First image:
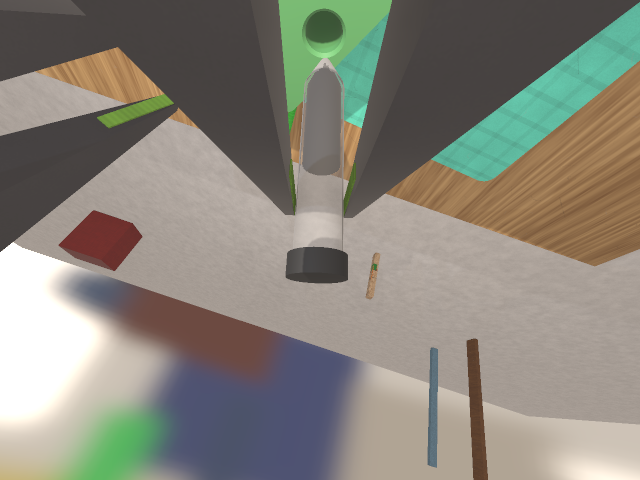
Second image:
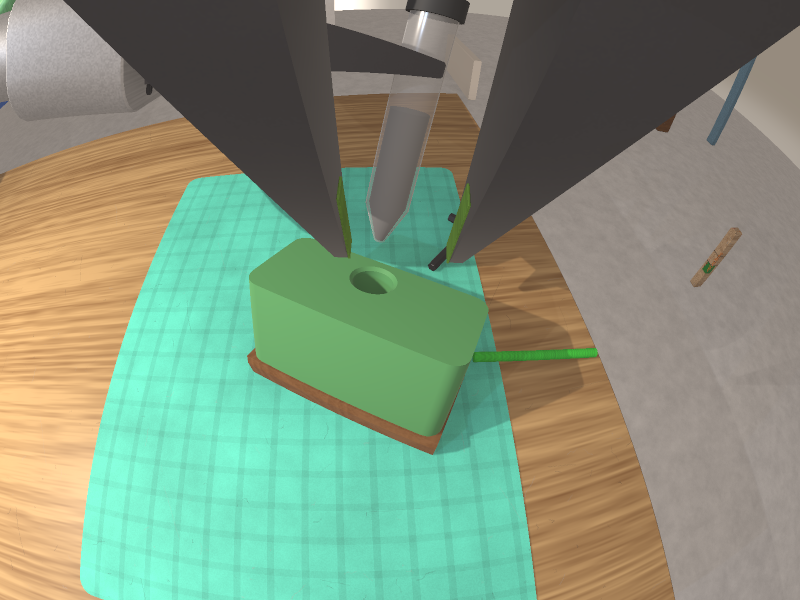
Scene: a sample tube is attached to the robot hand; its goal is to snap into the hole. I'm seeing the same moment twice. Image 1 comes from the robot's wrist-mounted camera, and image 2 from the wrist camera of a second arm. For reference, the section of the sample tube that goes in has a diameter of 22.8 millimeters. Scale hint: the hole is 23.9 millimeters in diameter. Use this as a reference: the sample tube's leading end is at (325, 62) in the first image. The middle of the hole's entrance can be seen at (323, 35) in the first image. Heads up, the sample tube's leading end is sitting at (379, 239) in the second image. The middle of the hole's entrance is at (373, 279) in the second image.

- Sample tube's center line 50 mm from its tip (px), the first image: (322, 130)
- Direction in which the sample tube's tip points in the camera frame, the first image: [0.04, -0.95, 0.31]
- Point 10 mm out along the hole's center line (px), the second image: (375, 265)
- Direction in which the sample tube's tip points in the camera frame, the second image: [-0.23, 0.80, 0.56]
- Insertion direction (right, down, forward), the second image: [-0.17, 0.79, 0.58]
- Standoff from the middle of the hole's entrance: 25.4 mm
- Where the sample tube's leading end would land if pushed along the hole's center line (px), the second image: (373, 278)
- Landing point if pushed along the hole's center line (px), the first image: (326, 35)

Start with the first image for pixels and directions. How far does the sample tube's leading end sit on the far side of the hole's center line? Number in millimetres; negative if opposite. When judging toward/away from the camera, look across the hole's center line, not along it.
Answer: 0.2

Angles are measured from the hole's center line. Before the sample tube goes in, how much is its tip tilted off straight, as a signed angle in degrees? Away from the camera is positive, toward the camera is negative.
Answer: -4°

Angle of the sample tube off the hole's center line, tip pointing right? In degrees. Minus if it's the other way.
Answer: 0

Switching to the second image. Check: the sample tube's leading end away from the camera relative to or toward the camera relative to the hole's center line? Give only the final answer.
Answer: Away

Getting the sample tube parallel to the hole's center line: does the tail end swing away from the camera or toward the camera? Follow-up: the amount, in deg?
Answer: Toward, 1°
